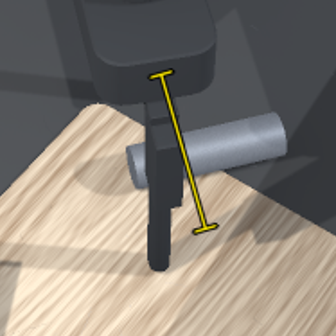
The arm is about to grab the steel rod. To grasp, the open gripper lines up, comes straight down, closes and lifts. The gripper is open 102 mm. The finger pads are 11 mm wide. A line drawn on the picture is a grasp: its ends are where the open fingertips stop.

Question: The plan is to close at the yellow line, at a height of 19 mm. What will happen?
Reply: It slips out of the fingers as they lift.
